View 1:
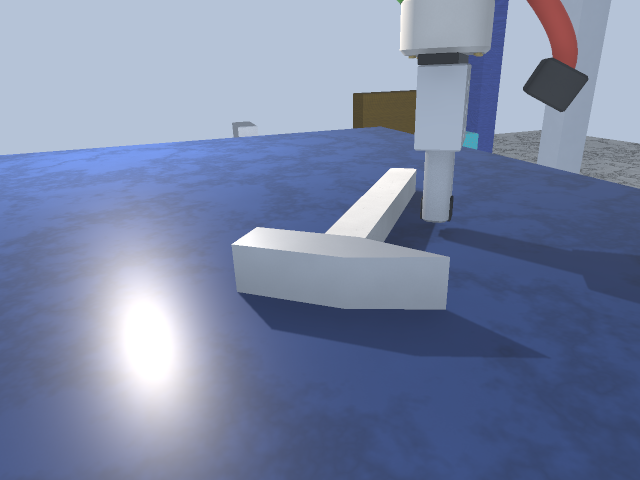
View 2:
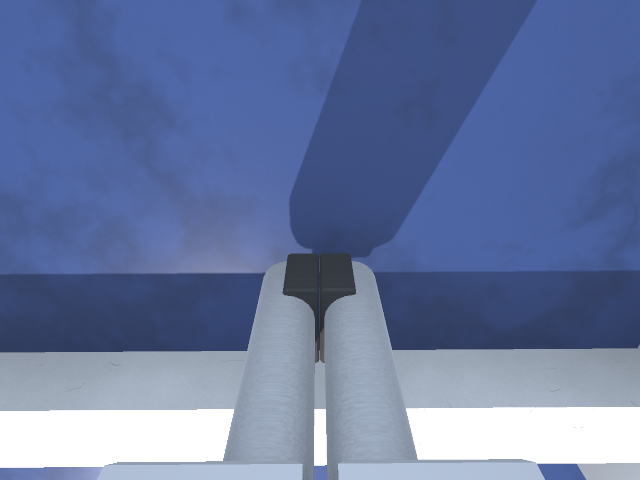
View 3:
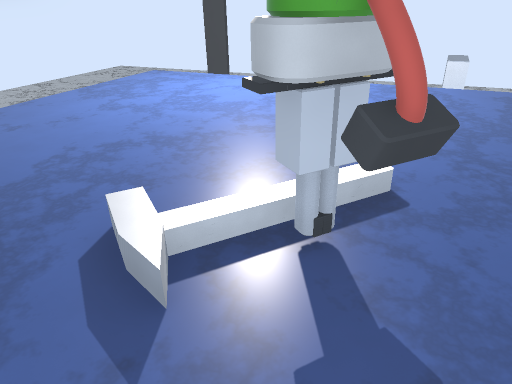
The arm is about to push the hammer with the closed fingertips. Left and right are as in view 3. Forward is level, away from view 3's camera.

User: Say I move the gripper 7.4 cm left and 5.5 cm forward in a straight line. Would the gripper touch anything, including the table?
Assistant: Yes
